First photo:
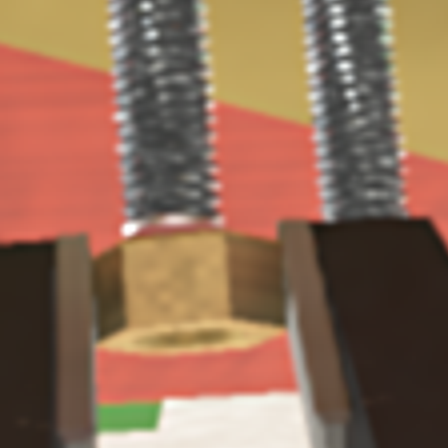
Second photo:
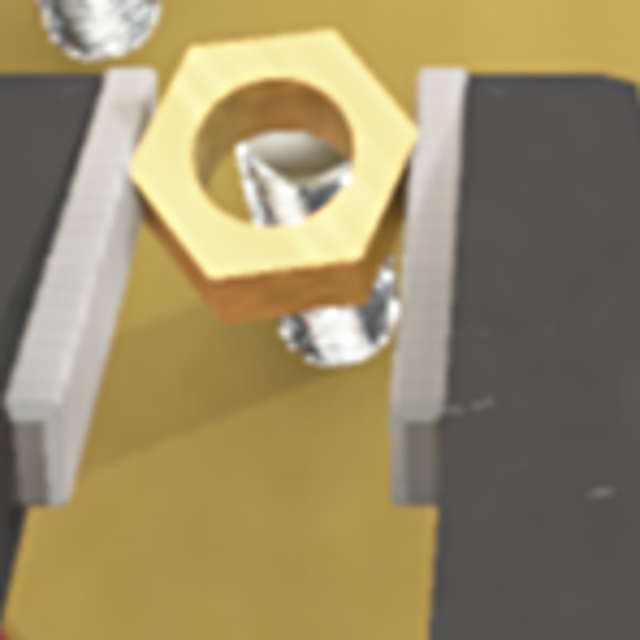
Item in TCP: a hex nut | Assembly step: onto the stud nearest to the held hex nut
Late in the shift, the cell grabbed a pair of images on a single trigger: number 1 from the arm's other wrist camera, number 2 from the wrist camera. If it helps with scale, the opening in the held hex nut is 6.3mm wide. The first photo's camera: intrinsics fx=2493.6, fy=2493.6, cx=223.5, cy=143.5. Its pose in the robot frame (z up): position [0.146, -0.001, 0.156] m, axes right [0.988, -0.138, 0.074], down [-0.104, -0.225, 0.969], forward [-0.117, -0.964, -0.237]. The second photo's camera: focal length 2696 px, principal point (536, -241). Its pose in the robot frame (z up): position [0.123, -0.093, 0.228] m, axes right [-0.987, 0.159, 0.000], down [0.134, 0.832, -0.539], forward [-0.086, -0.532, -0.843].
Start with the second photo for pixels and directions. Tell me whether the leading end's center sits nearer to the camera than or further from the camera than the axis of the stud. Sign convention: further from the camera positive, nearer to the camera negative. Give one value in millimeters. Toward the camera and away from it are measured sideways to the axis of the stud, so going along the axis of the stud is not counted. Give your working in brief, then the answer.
The second photo: leading end at (283, 204), stud at (305, 118)
The first photo: leading end at (185, 248), stud at (173, 231)
Let g be the gap along the axis, d the offset away from the second photo's camera, and s the offset to the right in the second photo
s ≈ -1.5 mm
In the second photo it looks -3.2 mm out along the axis: 0.43 g + 0.9 d + 0.01 s = -3.2
In the first photo it looks 1.0 mm out along the axis: 0.98 g + 0.2 d + 0.04 s = 1.0
Solving: g = 2.0 mm, d = -4.5 mm
Answer: -4.5
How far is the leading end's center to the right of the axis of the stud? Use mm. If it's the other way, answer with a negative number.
-1.5
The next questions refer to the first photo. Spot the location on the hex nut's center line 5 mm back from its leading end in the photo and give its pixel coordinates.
(190, 336)
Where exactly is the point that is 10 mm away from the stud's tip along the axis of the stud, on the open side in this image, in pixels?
(185, 402)
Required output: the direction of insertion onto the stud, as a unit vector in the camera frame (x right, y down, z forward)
[-0.07, -0.97, 0.24]
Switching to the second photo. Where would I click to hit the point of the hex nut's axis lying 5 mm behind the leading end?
(273, 152)
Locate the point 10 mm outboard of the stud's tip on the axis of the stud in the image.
(286, 7)
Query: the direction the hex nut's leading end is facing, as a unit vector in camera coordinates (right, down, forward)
[-0.01, 0.54, 0.84]
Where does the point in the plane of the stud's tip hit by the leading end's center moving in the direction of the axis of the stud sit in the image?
(286, 223)
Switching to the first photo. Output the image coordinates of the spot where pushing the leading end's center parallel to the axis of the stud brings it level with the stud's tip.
(182, 213)
